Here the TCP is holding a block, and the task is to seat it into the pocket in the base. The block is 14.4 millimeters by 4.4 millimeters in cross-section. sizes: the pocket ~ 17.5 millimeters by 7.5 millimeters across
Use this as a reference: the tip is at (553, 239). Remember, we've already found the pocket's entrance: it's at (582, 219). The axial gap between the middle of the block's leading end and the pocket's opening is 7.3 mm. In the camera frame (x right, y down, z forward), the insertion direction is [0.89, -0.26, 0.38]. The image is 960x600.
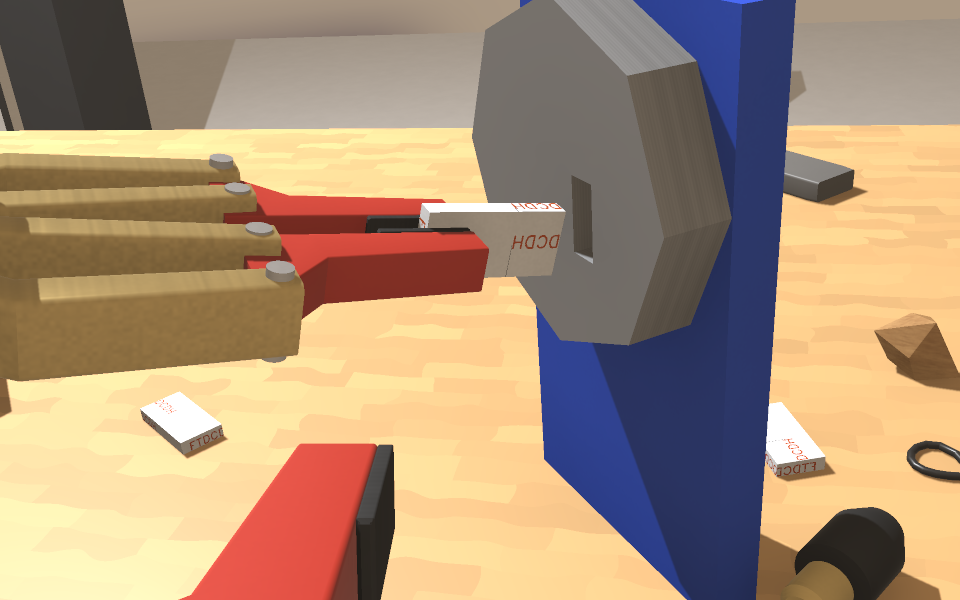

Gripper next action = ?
Tilt the block's rear end 12.4° toward the bottom of the picture and 3.3° to the far side, pivoting on its tip. Twist it 6.1° counterclockwise, as seen from its rear end. Move the block 2.4 mm toward the top of the picture. Then guide it straight in.
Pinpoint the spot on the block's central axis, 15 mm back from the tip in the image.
(488, 240)
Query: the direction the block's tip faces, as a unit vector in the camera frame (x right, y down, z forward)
[0.90, -0.04, 0.43]
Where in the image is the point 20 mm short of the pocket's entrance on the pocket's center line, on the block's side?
(497, 242)
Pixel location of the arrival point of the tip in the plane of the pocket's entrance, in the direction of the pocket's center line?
(583, 231)
